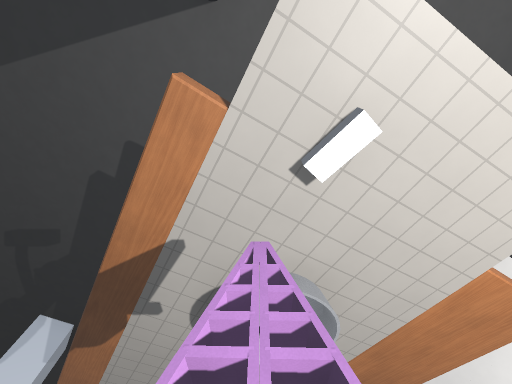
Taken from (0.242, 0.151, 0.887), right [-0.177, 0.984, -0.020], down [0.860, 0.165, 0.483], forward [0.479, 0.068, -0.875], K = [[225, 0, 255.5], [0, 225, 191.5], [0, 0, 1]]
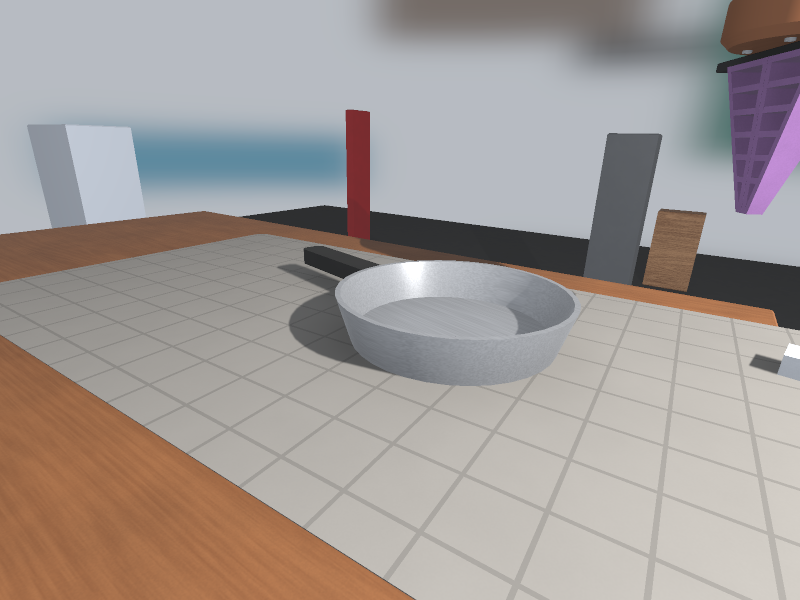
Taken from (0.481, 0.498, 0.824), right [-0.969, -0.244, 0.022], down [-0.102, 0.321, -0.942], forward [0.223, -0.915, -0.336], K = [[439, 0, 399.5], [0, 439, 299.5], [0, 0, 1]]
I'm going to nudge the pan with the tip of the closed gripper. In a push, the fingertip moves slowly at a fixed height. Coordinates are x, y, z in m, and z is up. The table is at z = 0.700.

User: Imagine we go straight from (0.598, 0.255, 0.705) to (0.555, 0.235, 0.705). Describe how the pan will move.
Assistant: It slides along with almost no turn.
